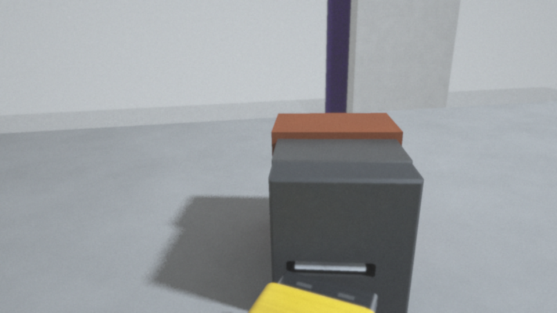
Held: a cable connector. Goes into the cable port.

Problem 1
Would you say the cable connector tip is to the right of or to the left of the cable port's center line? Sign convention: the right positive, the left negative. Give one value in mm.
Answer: -0.9
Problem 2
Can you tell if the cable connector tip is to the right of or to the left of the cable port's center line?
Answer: left
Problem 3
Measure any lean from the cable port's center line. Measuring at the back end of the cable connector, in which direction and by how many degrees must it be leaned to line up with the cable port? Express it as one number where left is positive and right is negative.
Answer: -19°
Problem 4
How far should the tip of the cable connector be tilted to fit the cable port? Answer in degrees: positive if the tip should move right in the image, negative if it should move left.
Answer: -19°
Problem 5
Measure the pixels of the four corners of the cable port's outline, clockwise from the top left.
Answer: (285,260), (376,263), (375,277), (286,274)
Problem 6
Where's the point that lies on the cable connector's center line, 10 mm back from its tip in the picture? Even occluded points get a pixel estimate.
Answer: (319,309)
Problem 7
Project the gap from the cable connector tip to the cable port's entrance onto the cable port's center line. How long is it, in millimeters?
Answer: 9.6 mm
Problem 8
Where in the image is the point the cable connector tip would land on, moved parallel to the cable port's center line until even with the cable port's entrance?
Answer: (327,269)
